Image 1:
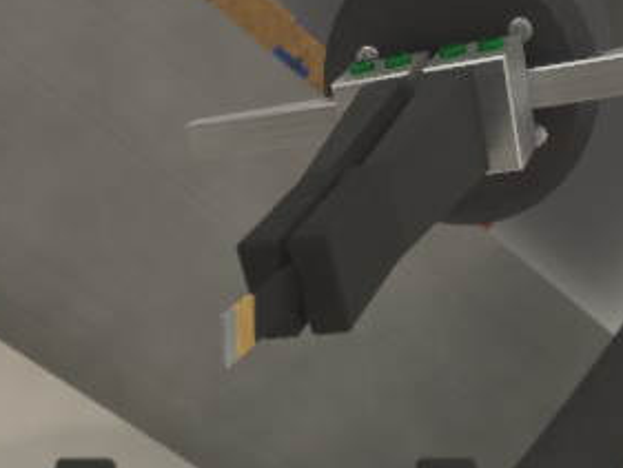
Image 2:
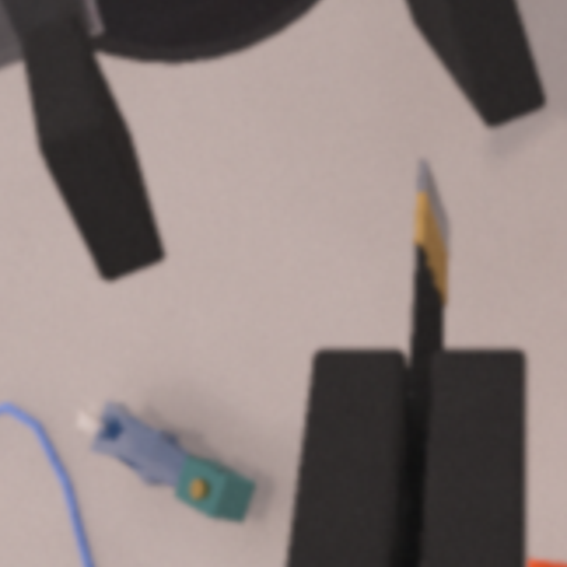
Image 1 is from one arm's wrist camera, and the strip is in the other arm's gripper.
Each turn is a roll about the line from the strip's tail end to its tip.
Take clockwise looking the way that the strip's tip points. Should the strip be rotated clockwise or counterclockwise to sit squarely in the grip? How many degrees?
13° clockwise
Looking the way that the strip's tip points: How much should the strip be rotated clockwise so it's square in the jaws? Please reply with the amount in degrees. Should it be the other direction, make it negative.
13
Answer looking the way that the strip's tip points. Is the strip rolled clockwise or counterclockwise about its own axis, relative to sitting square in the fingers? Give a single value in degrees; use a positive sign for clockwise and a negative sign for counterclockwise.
-13
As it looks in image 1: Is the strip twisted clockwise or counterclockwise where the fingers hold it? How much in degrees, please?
13° clockwise
